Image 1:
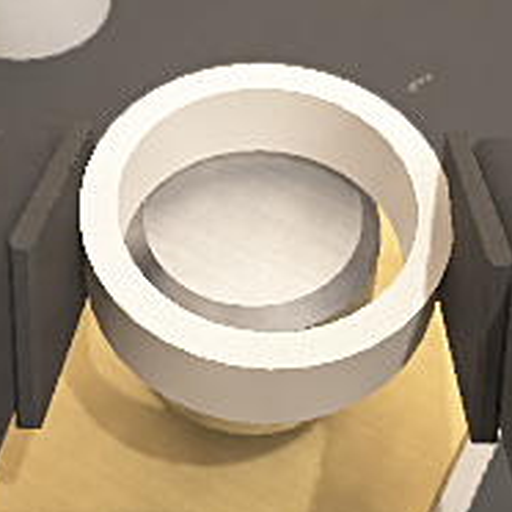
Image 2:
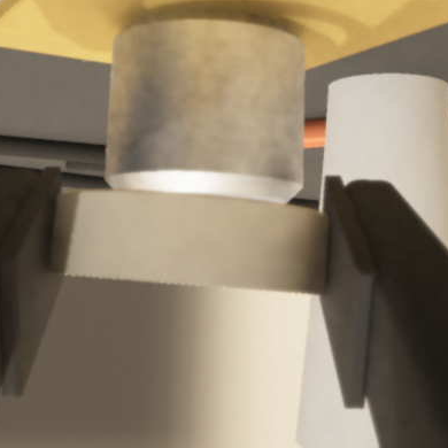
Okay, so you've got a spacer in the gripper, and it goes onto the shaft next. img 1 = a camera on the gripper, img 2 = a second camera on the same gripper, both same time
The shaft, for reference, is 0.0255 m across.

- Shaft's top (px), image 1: (253, 211)
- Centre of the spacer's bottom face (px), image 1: (262, 259)
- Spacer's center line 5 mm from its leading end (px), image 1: (265, 227)
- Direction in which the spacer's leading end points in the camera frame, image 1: [-0.06, 0.71, 0.70]
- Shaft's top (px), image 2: (203, 199)
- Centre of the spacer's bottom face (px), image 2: (193, 206)
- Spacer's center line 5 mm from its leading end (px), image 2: (189, 248)
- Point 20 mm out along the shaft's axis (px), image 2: (196, 361)
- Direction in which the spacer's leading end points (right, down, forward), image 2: [0.08, -0.98, 0.20]
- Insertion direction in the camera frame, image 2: [0.04, -0.98, 0.19]
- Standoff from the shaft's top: 1.5 mm
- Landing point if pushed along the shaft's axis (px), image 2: (193, 194)
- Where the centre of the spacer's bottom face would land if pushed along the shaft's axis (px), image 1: (262, 269)
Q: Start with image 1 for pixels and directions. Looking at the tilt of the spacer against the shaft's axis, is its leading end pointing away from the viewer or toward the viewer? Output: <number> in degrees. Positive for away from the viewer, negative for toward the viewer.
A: +1
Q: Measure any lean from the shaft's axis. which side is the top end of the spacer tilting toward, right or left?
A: right
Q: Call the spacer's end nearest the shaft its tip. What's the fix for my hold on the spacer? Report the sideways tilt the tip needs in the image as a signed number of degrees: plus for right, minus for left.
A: 2°
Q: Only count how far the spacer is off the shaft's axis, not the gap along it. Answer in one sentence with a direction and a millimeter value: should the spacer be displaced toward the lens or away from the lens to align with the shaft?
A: It should be displaced 6.7 mm away from the lens.
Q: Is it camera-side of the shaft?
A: Yes.
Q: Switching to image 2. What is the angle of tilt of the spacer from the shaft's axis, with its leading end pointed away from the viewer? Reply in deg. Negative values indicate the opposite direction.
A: +1
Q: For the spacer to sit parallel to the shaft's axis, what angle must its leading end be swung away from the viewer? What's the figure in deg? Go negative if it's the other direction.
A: -1
